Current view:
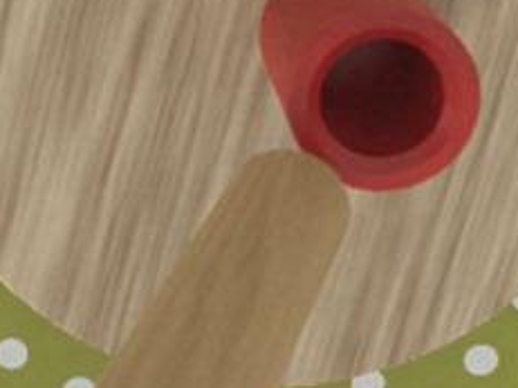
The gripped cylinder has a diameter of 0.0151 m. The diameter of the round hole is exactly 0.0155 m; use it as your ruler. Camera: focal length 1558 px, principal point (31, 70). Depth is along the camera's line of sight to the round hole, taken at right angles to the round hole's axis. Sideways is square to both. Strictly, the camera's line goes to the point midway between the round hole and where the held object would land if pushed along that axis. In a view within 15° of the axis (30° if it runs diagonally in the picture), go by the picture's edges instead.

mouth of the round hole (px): (384, 102)
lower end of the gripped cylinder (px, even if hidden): (291, 200)
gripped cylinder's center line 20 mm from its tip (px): (254, 268)
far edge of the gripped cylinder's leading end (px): (309, 240)
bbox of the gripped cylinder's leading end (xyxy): [247, 158, 336, 242]
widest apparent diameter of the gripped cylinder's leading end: 91 px
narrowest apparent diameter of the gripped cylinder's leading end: 81 px
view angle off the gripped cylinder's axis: 25°
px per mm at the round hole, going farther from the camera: 7.7
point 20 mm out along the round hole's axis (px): (416, 153)
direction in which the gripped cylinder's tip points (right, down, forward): [0.35, -0.30, 0.89]
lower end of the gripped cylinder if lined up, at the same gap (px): (390, 111)
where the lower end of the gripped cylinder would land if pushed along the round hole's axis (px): (288, 190)
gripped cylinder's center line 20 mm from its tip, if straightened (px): (313, 262)
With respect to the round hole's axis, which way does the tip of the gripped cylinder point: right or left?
right
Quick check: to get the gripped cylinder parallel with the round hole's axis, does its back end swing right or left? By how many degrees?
18° right
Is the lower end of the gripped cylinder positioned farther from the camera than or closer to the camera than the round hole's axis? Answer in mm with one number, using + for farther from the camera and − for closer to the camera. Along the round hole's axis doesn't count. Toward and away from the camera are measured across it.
5.3
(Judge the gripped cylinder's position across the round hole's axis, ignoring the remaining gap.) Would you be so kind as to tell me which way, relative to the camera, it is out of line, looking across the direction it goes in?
Away from the camera
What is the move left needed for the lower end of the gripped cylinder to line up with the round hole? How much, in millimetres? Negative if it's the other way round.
-15.3
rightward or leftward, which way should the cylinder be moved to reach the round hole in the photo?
rightward
